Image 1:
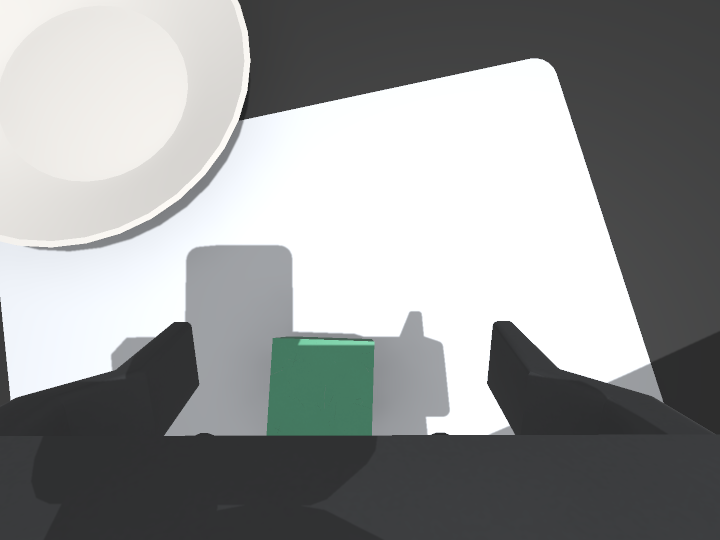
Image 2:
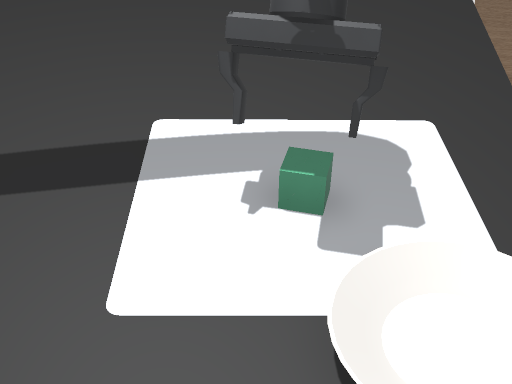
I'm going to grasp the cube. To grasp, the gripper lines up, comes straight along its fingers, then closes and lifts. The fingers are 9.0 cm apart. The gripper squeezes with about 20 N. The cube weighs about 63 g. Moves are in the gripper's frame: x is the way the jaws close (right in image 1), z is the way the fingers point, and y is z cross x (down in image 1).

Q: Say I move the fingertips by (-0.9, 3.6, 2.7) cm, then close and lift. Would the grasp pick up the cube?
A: Yes
